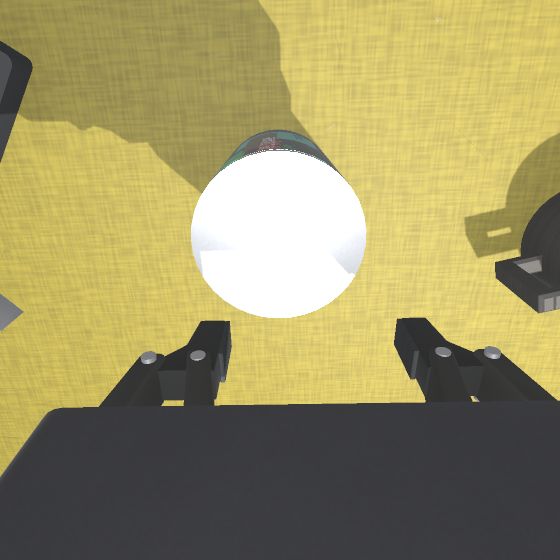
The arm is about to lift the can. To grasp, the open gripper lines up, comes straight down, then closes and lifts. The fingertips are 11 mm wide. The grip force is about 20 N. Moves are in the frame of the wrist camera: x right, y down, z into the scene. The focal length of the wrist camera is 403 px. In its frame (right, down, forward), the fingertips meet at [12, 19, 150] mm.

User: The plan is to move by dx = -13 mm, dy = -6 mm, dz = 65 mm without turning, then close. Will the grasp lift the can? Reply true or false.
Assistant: false

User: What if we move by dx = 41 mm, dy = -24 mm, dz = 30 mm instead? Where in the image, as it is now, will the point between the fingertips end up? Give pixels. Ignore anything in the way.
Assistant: [398, 270]

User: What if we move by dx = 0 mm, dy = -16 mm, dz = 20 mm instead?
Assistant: [309, 288]

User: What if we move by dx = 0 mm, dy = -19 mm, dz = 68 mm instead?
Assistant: [302, 280]

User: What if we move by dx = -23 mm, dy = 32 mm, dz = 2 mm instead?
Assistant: [250, 417]

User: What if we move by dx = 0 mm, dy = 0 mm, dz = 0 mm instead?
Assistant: [312, 332]

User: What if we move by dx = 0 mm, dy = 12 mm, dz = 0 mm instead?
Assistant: [312, 363]

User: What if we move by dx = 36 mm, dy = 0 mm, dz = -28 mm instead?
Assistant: [441, 344]

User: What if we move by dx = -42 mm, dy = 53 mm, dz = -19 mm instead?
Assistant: [188, 505]
